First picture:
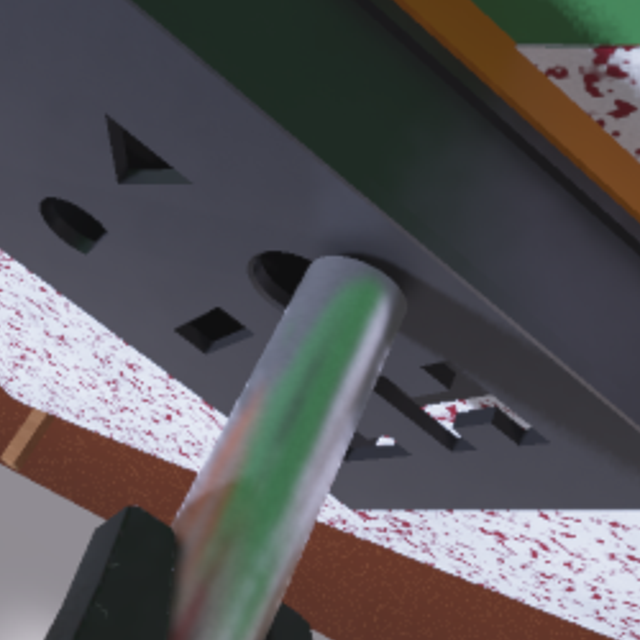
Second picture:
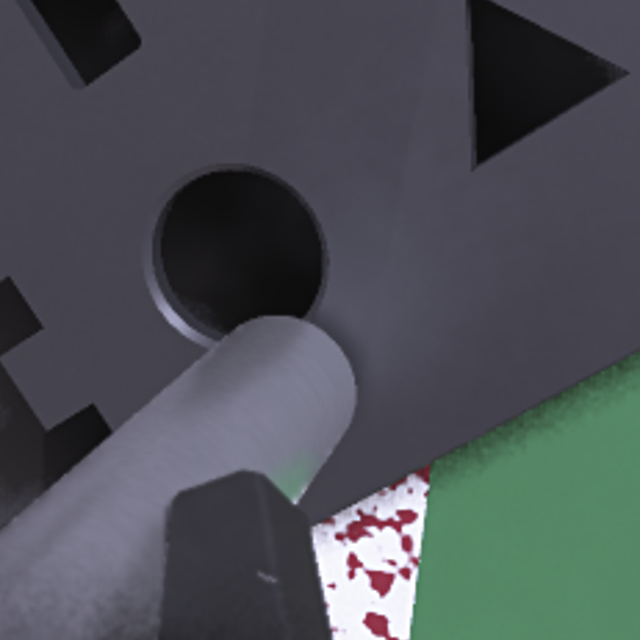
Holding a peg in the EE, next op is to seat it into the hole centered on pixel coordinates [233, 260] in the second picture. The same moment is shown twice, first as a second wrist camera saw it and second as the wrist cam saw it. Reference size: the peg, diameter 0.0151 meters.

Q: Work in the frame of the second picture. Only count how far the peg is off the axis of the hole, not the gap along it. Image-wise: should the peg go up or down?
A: Up
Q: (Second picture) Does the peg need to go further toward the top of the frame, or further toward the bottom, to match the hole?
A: Further toward the top
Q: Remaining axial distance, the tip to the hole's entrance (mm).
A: 2.2 mm
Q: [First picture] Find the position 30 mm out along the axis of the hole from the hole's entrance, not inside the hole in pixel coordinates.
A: (214,456)
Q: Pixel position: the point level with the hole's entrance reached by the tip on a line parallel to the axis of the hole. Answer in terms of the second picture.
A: (287,383)
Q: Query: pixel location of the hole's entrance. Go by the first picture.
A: (301,291)
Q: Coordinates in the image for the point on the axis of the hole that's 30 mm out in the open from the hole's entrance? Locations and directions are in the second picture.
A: (120,342)
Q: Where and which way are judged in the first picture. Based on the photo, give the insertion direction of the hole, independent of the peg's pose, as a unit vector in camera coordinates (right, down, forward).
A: [0.47, -0.72, 0.51]
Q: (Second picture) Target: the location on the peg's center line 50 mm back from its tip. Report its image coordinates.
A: (74,621)
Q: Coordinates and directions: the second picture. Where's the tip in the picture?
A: (281,389)
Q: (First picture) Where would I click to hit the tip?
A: (356,290)
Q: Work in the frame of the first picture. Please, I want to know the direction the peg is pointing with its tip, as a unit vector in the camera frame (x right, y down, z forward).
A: [0.47, -0.72, 0.51]
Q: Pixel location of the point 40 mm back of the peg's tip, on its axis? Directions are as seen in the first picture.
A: (230,551)
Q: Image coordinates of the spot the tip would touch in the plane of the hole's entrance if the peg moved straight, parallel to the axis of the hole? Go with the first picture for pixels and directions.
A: (361,279)
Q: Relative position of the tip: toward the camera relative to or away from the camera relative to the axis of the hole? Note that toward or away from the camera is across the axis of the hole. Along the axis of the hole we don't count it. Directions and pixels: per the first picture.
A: toward
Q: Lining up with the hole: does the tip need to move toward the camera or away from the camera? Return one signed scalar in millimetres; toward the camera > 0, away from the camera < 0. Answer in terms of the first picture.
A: -11.3
